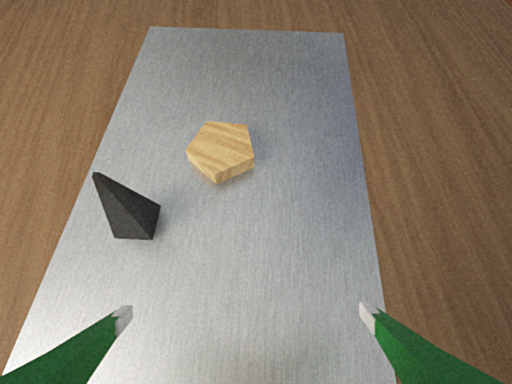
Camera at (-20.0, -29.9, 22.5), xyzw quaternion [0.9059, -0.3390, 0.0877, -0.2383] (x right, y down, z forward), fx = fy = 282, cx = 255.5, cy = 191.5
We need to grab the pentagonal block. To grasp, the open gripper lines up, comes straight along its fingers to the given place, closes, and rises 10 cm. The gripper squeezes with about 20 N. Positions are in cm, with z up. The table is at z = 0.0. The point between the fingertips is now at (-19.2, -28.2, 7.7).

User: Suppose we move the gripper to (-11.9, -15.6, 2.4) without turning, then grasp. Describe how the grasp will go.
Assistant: The fingers miss it, and close on air.
